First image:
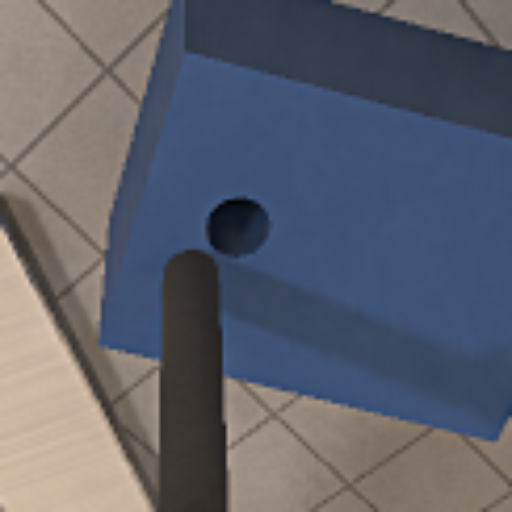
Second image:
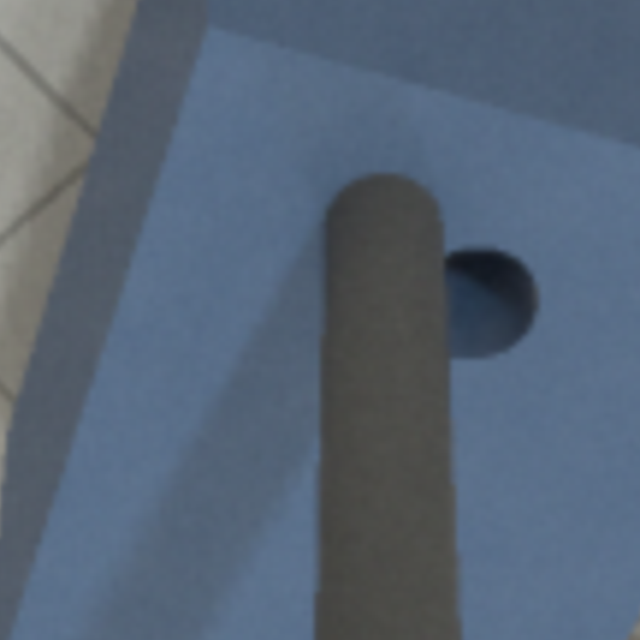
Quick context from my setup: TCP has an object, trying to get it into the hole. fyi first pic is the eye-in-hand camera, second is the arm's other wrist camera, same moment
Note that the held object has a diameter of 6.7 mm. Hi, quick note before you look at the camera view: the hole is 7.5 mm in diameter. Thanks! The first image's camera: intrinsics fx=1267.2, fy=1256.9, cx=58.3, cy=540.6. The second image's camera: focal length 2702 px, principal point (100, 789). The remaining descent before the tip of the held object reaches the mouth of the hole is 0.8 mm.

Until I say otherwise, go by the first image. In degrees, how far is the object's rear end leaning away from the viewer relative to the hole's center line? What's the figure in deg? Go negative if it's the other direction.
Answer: 2

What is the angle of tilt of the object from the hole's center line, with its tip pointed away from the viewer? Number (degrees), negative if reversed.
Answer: -2

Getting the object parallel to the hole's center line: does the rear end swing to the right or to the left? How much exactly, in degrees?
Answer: Right, 1 deg

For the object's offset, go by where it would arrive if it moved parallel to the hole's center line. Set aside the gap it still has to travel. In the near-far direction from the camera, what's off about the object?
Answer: It's too far from the camera.

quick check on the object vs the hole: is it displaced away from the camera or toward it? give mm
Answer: away from the camera, 5 mm
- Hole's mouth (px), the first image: (237, 227)
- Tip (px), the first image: (190, 275)
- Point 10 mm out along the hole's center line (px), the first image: (241, 266)
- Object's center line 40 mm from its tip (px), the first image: (192, 478)
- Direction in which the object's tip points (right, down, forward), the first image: [0.07, -0.65, 0.76]
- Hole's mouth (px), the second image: (474, 304)
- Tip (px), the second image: (383, 227)
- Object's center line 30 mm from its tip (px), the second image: (386, 540)
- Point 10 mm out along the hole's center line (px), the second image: (486, 400)
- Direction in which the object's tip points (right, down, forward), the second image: [0.07, -0.65, 0.76]
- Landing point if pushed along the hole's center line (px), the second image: (382, 219)
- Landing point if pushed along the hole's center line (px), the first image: (190, 271)
